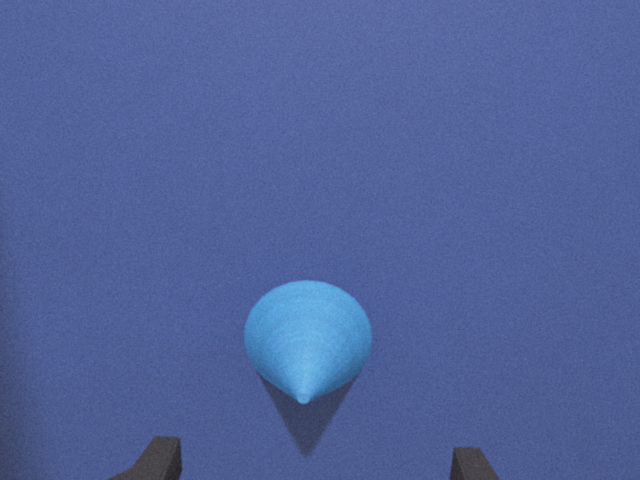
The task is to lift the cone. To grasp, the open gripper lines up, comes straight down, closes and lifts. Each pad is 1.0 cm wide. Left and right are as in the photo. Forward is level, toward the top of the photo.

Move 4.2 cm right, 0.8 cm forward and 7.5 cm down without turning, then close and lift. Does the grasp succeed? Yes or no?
No

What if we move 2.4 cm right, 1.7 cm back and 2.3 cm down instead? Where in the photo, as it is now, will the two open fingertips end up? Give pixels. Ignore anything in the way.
[285, 446] and [510, 454]

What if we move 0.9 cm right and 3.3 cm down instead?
[239, 378] and [458, 386]

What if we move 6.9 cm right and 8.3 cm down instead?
[409, 308] and [579, 314]

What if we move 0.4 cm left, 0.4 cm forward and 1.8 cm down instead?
[181, 397] and [422, 405]

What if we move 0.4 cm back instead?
[182, 466] and [449, 475]
